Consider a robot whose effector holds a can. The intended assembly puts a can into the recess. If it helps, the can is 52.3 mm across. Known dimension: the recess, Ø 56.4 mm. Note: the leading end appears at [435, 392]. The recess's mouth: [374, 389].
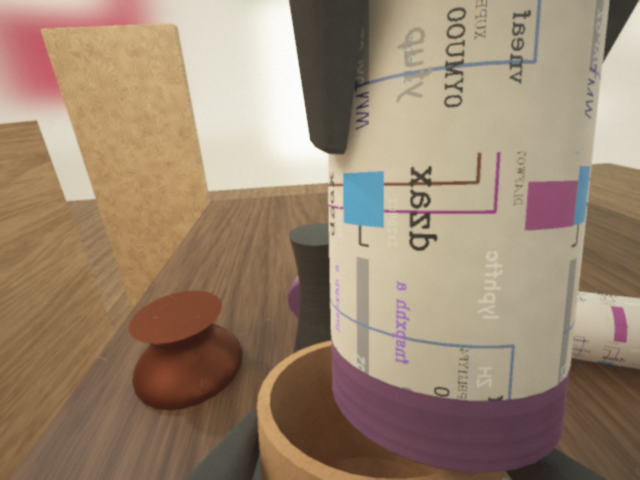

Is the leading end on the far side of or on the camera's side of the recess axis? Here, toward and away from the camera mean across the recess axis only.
camera's side
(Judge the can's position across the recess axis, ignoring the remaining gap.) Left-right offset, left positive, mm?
-16 mm
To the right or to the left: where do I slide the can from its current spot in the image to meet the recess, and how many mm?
To the left, 16 mm
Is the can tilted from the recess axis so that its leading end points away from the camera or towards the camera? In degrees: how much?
0°
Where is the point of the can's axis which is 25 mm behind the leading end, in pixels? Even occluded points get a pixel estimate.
[439, 297]
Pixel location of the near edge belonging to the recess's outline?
[360, 475]
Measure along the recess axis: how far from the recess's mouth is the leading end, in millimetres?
3 mm
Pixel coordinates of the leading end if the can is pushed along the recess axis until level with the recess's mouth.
[435, 401]
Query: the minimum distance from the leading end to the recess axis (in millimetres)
16
